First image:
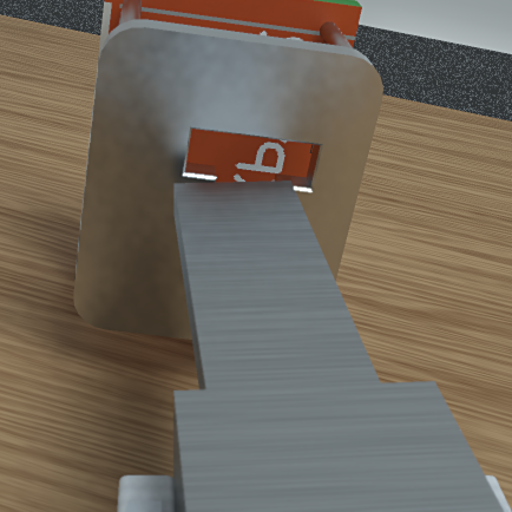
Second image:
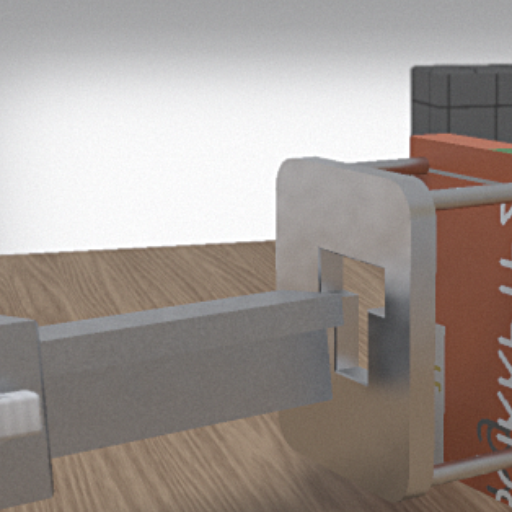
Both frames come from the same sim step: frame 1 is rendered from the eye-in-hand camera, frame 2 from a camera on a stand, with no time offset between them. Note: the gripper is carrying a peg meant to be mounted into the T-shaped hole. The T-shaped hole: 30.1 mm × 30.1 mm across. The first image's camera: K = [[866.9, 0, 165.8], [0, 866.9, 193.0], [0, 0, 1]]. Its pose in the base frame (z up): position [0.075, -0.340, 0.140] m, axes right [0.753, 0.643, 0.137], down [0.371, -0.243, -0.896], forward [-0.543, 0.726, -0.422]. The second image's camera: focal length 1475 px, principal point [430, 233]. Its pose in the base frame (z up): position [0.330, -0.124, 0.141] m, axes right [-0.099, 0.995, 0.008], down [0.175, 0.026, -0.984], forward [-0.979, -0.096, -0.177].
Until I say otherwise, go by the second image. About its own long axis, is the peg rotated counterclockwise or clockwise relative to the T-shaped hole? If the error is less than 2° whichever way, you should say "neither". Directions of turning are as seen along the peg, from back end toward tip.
counterclockwise
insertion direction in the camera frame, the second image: [0.82, -0.09, 0.56]
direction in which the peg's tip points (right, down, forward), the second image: [0.79, -0.11, 0.61]

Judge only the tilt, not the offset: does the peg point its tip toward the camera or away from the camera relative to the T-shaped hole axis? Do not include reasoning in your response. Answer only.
away

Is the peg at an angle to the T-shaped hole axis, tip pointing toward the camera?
no
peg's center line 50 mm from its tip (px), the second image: [131, 378]

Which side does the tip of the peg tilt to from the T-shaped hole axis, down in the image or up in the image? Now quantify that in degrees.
up, 1°
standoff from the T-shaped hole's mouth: 8 mm
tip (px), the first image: [230, 233]
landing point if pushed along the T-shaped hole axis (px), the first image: [228, 217]
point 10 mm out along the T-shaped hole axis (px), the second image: [315, 323]
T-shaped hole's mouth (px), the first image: [245, 196]

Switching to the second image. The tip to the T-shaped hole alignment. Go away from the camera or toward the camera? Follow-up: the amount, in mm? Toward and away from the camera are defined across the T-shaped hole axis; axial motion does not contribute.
toward, 5 mm

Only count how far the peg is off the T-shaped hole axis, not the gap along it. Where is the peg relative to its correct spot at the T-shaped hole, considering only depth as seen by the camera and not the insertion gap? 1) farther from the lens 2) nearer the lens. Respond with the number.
1
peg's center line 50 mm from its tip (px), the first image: [265, 366]
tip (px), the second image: [315, 344]
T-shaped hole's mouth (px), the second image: [350, 318]

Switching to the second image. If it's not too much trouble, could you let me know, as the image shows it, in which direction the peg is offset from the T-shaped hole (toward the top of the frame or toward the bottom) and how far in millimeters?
Toward the bottom of the frame, 5 mm

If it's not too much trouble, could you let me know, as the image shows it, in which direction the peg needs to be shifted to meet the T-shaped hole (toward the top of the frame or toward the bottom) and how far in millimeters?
Toward the top of the frame, 5 mm
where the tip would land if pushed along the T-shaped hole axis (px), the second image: [344, 340]
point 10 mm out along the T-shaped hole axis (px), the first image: [248, 215]

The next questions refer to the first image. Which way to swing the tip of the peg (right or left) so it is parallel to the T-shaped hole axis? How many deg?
right, 3°
